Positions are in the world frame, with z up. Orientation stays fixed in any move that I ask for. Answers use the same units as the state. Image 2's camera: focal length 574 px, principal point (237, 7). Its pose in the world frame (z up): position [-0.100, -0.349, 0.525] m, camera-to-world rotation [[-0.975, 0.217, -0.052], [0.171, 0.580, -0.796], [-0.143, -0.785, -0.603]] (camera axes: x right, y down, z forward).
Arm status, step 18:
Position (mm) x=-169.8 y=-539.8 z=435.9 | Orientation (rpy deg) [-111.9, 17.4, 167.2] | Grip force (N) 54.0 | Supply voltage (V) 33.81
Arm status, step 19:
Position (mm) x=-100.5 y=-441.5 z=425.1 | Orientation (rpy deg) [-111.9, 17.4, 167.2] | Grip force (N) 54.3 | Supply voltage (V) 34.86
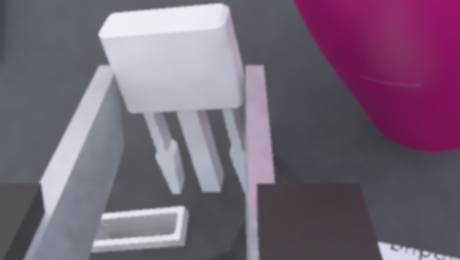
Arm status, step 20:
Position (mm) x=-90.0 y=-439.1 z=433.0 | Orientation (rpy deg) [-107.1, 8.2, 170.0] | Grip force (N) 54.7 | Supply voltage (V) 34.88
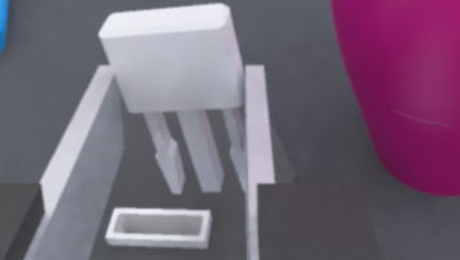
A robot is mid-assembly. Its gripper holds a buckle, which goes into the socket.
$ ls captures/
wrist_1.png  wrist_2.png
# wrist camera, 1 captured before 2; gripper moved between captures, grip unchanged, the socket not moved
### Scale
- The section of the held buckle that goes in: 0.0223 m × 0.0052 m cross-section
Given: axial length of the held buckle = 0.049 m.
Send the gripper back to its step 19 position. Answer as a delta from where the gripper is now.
x=-10.5 y=-2.4 z=-7.9
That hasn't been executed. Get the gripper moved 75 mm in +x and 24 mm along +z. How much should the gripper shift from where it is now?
x=75.0 y=0.0 z=24.0
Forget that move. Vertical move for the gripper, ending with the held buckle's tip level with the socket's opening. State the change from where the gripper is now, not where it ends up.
x=0.0 y=0.0 z=-9.6
